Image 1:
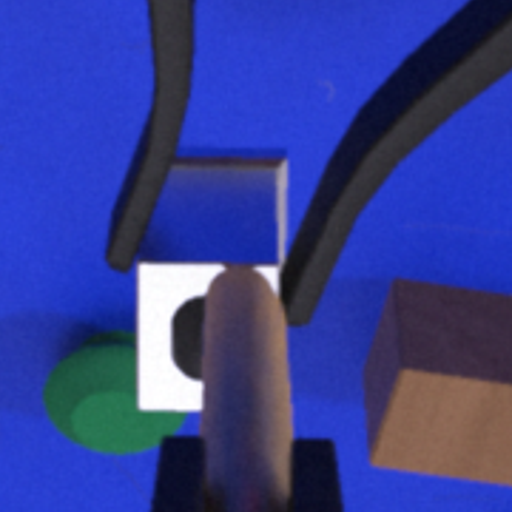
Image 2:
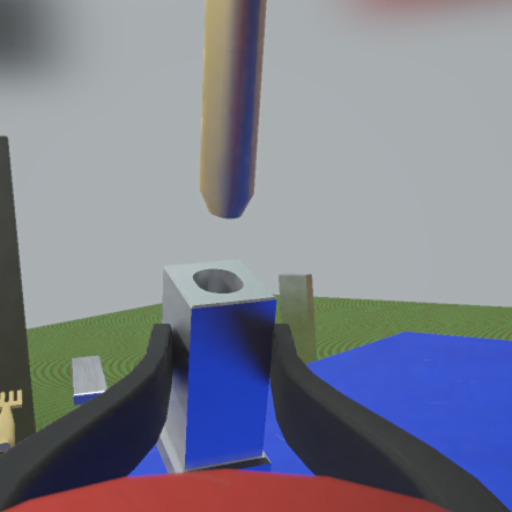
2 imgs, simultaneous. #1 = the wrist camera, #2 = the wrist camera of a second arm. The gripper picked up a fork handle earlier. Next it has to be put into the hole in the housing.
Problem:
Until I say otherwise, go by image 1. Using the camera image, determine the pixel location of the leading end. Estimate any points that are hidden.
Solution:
(244, 293)
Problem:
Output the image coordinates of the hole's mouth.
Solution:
(207, 338)
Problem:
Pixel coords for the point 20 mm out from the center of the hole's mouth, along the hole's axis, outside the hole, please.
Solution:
(202, 411)
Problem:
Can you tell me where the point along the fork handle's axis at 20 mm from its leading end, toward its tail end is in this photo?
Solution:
(245, 370)
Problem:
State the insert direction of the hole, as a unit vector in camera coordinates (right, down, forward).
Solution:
[0.02, -0.34, 0.94]
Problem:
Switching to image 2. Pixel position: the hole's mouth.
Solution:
(218, 280)
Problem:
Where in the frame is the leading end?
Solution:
(225, 213)
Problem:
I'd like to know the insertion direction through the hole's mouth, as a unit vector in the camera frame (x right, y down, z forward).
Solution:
[-0.05, 0.91, 0.40]
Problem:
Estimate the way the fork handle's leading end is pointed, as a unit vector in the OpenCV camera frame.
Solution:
[-0.04, 0.91, 0.40]
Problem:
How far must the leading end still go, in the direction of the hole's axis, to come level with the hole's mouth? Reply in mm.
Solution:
18.5 mm
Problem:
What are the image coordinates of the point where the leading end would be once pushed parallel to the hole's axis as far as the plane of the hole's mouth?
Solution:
(219, 313)
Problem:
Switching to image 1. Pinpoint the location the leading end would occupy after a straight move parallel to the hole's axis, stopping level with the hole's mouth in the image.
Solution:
(245, 234)
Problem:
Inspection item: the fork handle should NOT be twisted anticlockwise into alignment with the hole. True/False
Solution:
True
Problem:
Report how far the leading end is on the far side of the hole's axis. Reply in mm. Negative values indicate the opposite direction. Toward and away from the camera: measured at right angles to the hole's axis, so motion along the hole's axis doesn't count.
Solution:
-13.2
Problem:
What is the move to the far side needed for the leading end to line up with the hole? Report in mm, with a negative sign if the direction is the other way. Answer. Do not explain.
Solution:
13.2
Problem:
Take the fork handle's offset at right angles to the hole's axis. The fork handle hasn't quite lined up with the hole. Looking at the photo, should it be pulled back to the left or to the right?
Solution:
It should be pulled back to the left.
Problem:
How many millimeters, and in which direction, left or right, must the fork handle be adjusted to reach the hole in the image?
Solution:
4.0 mm, left
